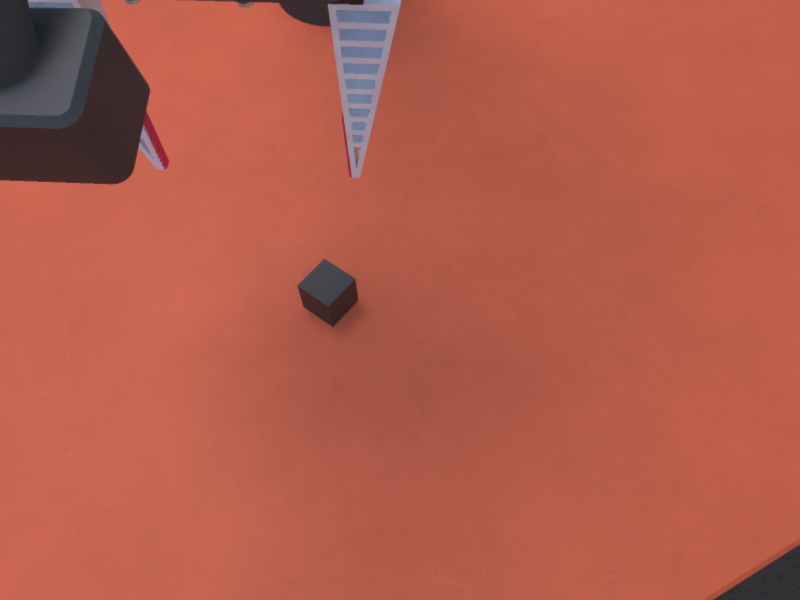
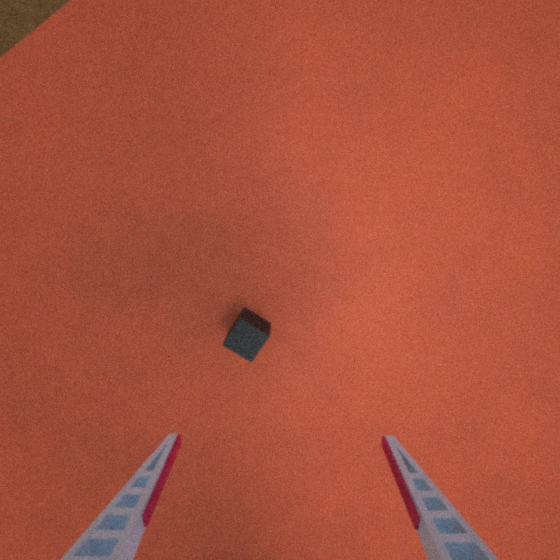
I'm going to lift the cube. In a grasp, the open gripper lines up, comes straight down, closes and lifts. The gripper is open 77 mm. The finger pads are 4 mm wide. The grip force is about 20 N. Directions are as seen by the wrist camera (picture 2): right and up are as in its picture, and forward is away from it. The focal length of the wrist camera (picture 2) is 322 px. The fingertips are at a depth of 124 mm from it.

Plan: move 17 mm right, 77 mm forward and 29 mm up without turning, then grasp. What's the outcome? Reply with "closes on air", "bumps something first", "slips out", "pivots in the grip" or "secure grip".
bumps something first

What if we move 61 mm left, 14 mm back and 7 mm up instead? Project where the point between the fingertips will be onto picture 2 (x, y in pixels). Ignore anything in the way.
(102, 438)

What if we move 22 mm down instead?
(281, 497)

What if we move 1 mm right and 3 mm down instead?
(284, 447)

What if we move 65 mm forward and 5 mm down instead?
(280, 393)
